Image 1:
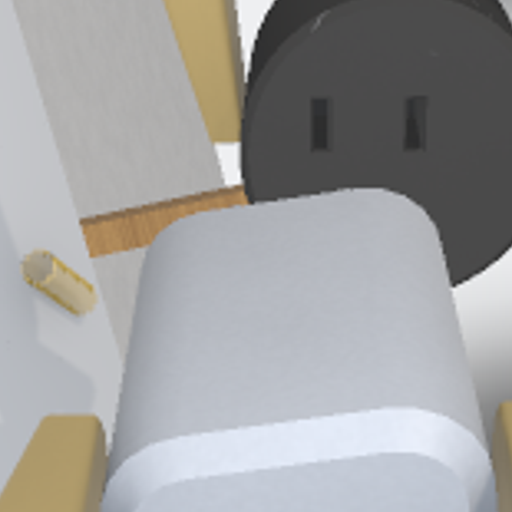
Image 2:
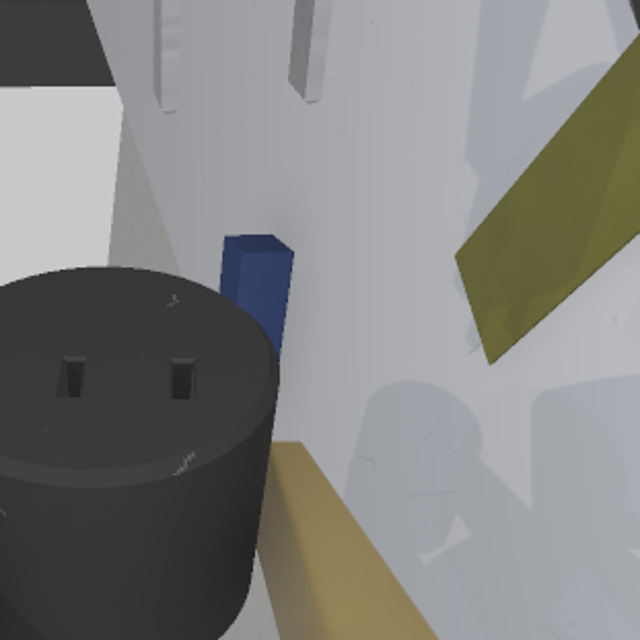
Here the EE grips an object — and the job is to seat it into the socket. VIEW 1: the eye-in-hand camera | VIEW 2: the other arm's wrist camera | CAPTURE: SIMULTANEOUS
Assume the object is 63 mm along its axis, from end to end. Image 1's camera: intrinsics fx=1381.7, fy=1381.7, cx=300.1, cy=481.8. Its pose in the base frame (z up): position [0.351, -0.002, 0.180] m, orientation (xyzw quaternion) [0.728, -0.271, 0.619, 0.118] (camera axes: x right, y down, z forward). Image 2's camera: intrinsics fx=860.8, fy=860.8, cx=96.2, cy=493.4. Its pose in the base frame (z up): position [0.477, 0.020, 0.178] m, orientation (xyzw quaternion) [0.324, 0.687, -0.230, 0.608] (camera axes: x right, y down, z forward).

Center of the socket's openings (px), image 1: (368, 125)
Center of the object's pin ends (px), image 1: (293, 220)
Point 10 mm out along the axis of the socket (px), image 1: (371, 149)
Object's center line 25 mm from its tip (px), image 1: (296, 323)
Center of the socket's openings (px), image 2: (127, 377)
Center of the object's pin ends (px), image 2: (234, 99)
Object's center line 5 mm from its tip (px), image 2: (238, 39)
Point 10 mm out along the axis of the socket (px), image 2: (126, 301)
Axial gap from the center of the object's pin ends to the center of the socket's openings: 30.0 mm
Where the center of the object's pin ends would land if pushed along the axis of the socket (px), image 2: (214, 368)
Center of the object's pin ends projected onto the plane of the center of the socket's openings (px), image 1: (295, 140)
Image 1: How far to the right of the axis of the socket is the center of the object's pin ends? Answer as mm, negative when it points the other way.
-10.0
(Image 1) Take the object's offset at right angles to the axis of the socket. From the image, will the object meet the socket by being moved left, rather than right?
No
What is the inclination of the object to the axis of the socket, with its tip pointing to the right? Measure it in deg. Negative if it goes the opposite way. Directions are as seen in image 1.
-1.1
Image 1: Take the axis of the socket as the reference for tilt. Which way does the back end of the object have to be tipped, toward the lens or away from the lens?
Toward the lens
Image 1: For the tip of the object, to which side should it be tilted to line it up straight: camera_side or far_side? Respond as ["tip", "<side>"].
["tip", "far_side"]
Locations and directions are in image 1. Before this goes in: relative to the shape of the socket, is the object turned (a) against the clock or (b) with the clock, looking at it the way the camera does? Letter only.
a
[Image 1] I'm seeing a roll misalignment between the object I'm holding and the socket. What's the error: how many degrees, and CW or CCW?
8.1° CCW
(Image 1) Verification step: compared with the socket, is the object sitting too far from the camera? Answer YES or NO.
YES
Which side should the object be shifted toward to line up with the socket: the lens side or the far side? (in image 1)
the lens side
